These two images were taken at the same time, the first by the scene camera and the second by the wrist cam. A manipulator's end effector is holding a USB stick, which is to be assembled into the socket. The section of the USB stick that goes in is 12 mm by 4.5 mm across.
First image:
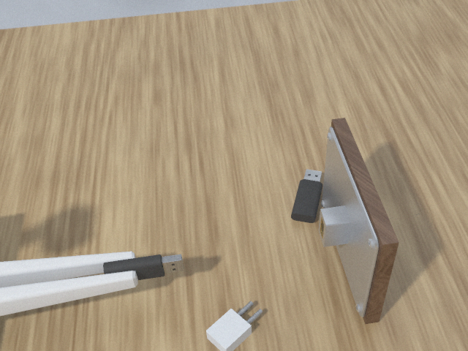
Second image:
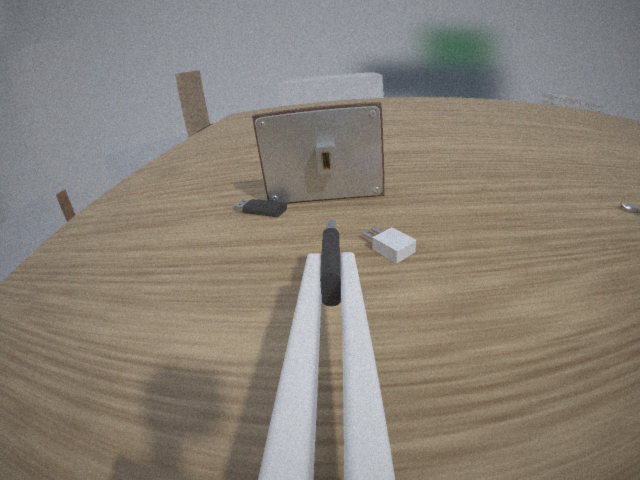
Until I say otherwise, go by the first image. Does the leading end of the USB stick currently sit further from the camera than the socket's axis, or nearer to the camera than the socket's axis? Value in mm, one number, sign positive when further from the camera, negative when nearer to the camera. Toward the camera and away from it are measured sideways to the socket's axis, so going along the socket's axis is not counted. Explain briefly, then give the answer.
The first image: tip at [182, 262], socket at [322, 228]
The second image: tip at [331, 230], socket at [326, 160]
Let g be the gap along the axis, d the offset away from the first image's camera, and s the offset downward in the first image
s ≈ 8.3 mm
In the first image it looks 85.4 mm out along the axis: 0.98 g + 0.2 d = 85.4
In the second image it looks 34.6 mm out along the axis: 0.3 g + 0.84 d + 0.46 s = 34.6
Solving: g = 85.9 mm, d = 6.0 mm
So: 6.0
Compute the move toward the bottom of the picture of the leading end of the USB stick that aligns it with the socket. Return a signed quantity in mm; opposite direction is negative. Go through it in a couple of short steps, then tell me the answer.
Tip at [182, 262], socket at [322, 228]
Gap along the axis ≈ 86.0 mm
Pushed straight in, it lands at [322, 242]
Its miss has a component of 13.8 px toward the bottom of the picture
Scale that way ≈ 1.66 px/mm
Offset = 13.8 / 1.66 = 8.3 mm
So: -8.3
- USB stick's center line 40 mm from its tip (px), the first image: [116, 272]
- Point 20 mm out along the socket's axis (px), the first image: [289, 232]
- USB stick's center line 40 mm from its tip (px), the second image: [331, 280]
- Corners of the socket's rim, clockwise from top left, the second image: [322, 153], [328, 152], [330, 168], [323, 168]
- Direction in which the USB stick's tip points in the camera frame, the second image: [0.03, -0.53, 0.85]
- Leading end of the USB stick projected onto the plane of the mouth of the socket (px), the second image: [331, 172]
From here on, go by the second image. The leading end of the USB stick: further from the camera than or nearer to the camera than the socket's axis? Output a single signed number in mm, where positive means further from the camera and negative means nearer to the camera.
9.2
